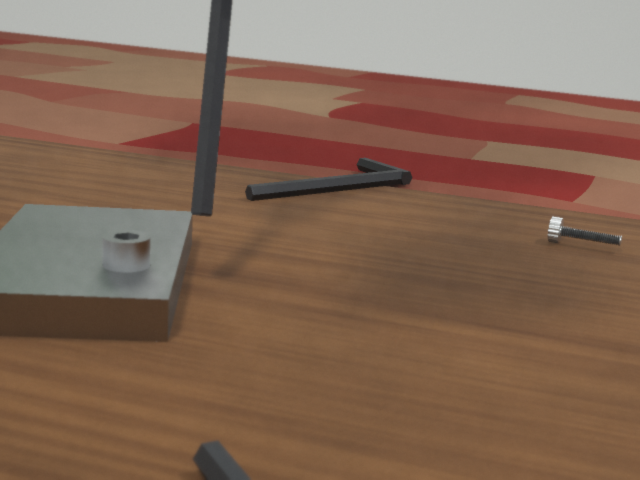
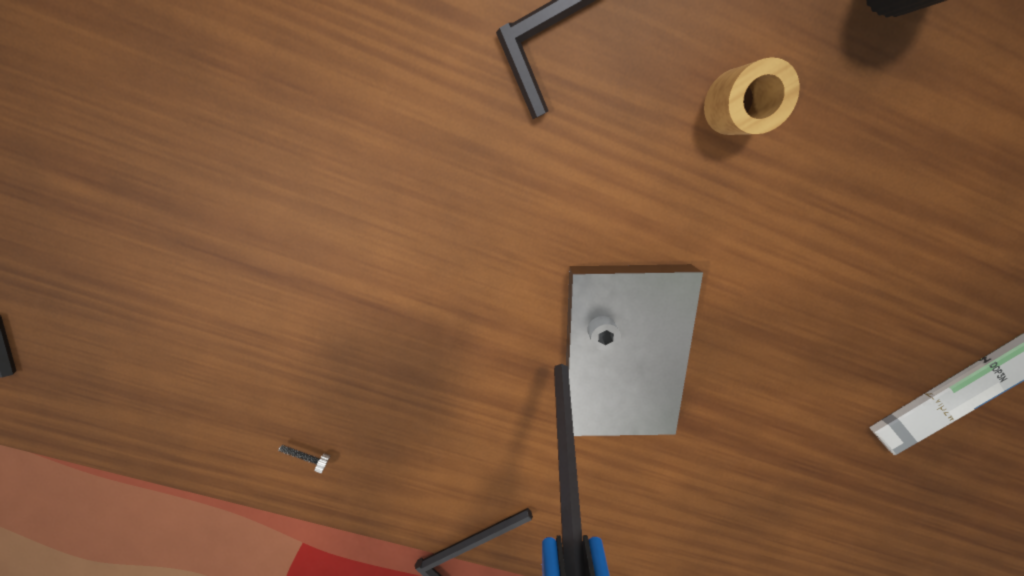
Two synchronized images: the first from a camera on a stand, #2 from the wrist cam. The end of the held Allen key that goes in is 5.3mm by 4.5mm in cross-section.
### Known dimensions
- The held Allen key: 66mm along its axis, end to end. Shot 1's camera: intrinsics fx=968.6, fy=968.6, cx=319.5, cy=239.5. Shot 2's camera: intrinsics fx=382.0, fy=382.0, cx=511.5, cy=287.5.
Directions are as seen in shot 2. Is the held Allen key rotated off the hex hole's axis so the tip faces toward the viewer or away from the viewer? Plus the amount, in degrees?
Toward, 18°

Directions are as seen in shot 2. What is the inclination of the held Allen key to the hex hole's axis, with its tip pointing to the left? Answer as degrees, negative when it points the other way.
-9

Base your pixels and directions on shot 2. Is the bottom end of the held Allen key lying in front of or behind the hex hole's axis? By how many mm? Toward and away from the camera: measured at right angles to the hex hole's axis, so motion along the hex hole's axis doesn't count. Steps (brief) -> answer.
Shot 2: tip at [561, 367], hex hole at [606, 337]
Shot 1: tip at [201, 215], hex hole at [126, 236]
Let g be the gap along the axis, d the offset away from shot 2's camera, and s the offset to the right in shot 2
s ≈ -17.2 mm
In shot 2 it looks 3.2 mm out along the axis: 0.52 g + 0.85 d + 0.11 s = 3.2
In shot 1 it looks 4.7 mm out along the axis: 0.96 g + 0.28 d - 0.05 s = 4.7
Solving: g = 2.7 mm, d = 4.3 mm
Final answer: Behind, 4.3 mm

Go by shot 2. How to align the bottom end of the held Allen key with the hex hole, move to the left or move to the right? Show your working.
Tip at [561, 367], hex hole at [606, 337]
Gap along the axis ≈ 2.7 mm
Pushed straight in, it lands at [560, 363]
Its miss has a component of 51.7 px to the left
Scale that way ≈ 3.01 px/mm
Offset = 51.7 / 3.01 = 17.2 mm
Final answer: Right
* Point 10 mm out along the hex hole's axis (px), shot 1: [126, 189]
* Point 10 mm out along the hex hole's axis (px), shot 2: [613, 353]
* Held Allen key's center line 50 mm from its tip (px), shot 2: [572, 541]
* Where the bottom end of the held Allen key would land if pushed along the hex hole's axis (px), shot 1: [201, 227]

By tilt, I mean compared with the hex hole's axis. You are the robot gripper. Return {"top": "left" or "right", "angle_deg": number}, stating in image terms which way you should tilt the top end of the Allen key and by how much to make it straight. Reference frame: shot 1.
{"top": "left", "angle_deg": 5}

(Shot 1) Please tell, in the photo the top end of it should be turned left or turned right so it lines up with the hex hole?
left
